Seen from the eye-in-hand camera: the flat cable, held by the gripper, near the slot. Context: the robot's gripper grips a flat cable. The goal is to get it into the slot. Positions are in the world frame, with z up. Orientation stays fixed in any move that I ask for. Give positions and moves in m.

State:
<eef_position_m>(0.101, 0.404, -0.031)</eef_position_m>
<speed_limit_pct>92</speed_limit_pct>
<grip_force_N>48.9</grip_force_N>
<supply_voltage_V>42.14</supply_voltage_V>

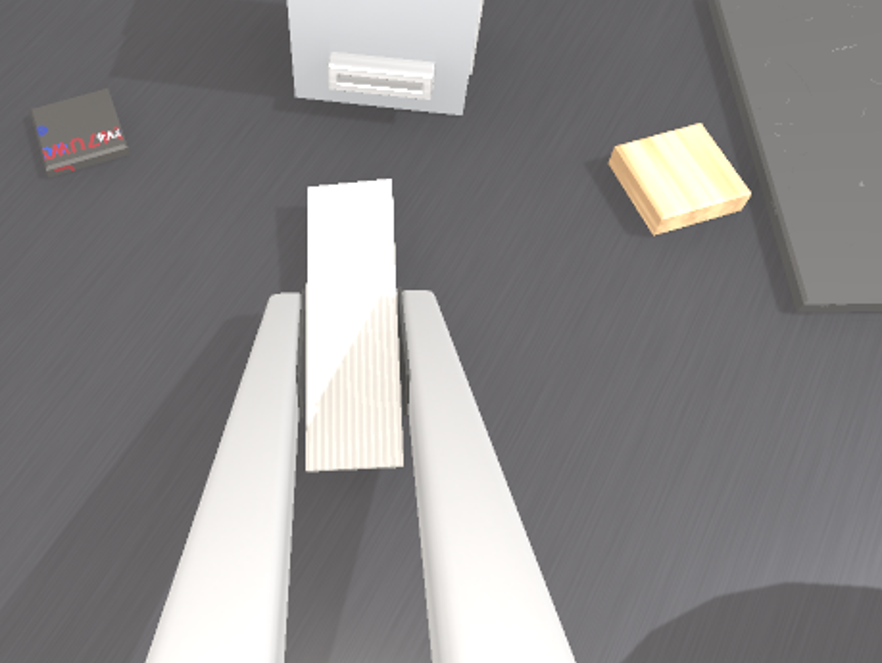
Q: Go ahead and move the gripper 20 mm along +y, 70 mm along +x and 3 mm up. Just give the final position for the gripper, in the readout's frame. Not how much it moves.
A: (0.171, 0.424, -0.028)
